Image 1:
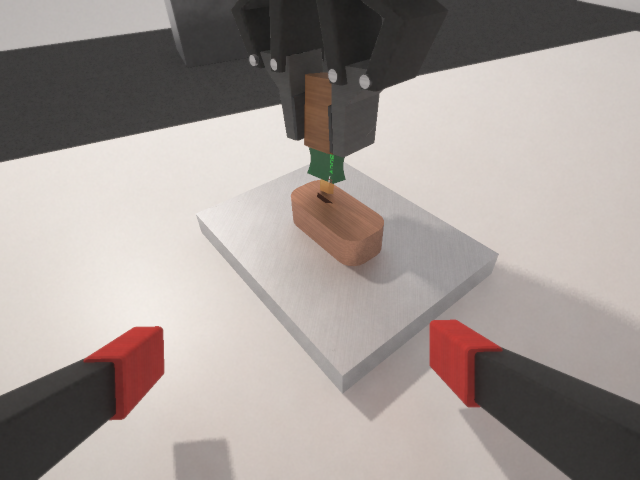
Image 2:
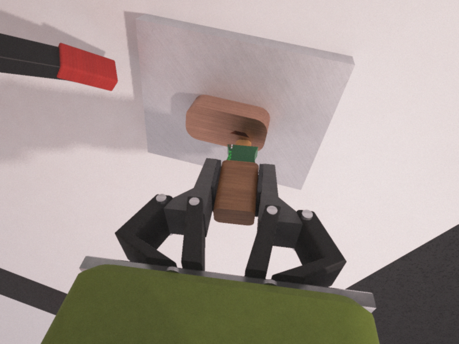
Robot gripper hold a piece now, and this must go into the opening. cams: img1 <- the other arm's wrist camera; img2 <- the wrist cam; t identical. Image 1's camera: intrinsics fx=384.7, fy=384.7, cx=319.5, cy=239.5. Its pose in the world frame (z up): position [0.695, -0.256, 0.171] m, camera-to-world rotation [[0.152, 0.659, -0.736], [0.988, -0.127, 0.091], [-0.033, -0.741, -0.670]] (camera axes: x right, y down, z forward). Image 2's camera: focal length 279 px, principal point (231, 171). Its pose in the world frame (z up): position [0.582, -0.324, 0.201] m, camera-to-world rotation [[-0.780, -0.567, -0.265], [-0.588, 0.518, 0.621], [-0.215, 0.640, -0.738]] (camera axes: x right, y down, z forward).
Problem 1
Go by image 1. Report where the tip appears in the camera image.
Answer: (325, 191)
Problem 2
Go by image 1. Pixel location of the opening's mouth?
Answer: (323, 198)
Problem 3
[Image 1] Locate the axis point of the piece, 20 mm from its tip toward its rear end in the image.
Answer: (327, 151)
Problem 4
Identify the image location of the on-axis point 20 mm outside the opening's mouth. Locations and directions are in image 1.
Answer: (321, 162)
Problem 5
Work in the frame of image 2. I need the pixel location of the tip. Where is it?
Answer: (243, 140)
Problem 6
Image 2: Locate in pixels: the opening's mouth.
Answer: (239, 133)
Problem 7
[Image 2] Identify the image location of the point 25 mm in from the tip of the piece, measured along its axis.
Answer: (239, 173)
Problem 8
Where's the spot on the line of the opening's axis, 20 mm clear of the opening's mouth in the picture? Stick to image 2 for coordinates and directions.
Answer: (232, 153)
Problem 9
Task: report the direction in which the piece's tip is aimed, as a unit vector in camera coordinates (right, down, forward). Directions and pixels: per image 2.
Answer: [0.12, -0.78, 0.61]
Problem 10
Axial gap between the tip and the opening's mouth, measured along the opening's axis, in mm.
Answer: 1 mm
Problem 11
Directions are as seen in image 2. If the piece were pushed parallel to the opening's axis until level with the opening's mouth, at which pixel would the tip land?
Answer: (243, 140)
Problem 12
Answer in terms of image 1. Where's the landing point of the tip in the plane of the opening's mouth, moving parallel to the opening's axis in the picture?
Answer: (325, 192)
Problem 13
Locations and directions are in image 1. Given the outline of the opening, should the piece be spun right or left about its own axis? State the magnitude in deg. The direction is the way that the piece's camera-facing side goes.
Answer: 5° left
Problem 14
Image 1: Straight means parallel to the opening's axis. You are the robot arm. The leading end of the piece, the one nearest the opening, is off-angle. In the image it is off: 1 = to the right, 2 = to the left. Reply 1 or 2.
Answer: 2
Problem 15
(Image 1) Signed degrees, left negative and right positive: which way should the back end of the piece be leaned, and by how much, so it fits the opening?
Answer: -4°
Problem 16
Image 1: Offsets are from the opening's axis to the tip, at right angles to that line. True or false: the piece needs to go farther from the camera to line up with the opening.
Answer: False
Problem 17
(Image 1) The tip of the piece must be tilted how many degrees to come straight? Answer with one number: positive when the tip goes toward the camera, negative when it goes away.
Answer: -12°
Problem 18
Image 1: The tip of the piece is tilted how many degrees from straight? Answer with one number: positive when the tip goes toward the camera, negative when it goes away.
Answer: +12°
